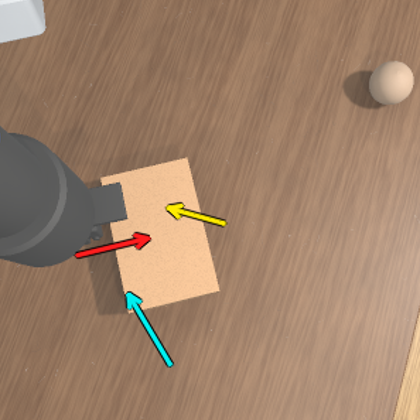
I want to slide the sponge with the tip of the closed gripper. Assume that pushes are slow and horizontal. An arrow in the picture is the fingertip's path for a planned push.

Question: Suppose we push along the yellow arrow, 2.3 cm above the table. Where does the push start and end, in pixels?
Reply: From (223, 223) to (169, 208)

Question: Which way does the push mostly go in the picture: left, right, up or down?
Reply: left

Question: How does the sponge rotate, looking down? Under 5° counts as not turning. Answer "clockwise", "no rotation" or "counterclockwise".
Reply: counterclockwise
